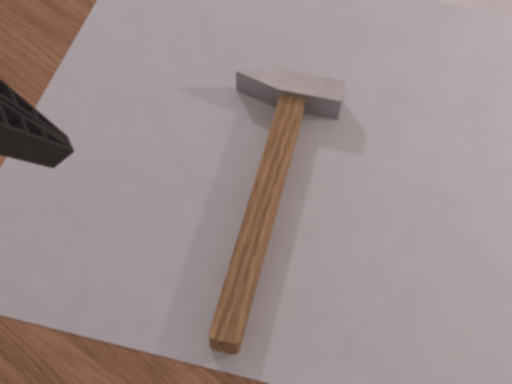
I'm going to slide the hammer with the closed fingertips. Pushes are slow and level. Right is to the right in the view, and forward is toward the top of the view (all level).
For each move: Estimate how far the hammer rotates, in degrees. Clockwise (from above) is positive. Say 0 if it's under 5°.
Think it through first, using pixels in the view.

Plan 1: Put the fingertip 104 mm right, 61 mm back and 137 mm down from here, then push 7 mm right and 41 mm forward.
Center of mass: [294, 107]
Path: [244, 359] to [255, 303]
The line of the push goes through the center of mass.
That leaves almost no lever to turn it.
Answer: 0
